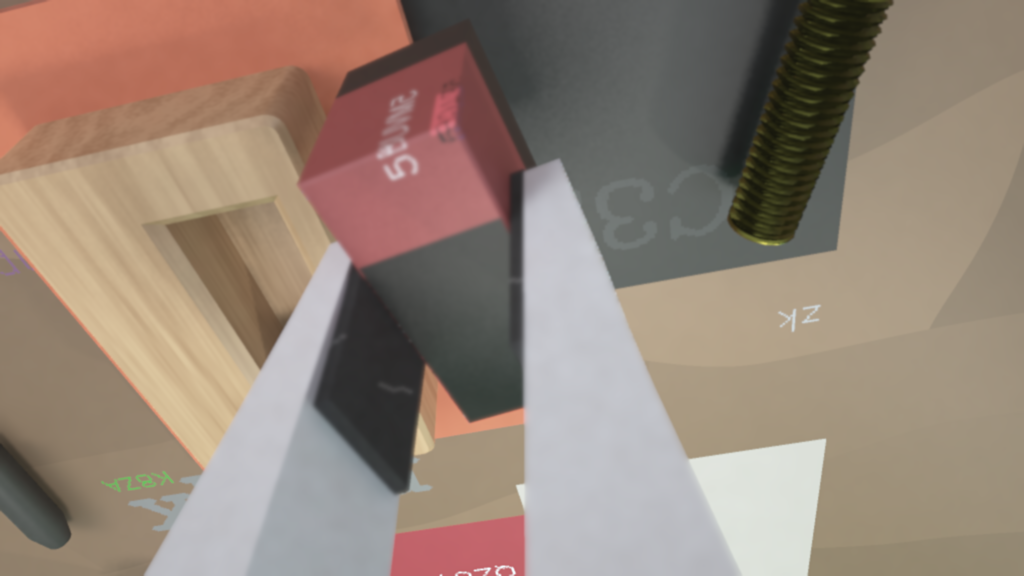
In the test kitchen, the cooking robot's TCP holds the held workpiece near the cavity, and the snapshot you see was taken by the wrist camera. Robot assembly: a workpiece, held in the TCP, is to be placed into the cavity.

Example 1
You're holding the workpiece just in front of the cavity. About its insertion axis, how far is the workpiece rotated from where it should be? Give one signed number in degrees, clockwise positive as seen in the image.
-11°

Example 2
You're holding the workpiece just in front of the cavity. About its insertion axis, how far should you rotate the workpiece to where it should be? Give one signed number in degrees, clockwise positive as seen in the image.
+11°

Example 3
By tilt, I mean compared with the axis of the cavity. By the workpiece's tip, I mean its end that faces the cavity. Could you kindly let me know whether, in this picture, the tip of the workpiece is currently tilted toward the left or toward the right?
The tip is tilted toward the right.

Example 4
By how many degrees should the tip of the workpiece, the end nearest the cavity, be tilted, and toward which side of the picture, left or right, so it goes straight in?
2° to the left

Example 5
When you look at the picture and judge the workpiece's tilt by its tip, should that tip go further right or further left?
The tip should go further left.

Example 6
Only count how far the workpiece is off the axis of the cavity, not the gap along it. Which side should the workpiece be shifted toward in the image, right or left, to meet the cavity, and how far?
Left, 24.5 mm

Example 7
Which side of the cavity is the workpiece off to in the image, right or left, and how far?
Right, 24.5 mm

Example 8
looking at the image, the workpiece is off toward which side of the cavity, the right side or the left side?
the right side

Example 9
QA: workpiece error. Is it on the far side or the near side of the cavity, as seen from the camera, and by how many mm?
Near side, 37.1 mm

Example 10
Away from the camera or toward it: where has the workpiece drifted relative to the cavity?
Toward it
